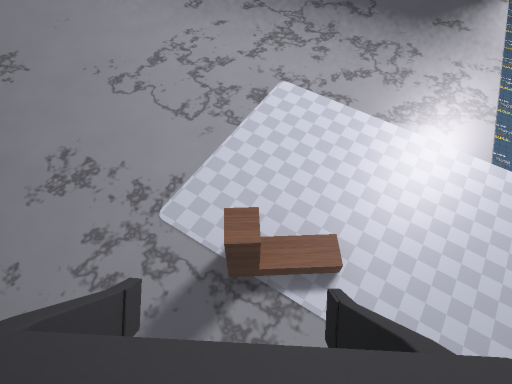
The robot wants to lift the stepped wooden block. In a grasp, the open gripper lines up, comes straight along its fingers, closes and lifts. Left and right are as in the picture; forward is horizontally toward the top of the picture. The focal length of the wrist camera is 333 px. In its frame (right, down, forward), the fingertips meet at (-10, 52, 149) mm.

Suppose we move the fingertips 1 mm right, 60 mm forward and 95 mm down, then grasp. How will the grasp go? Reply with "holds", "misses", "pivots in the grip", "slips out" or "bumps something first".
holds
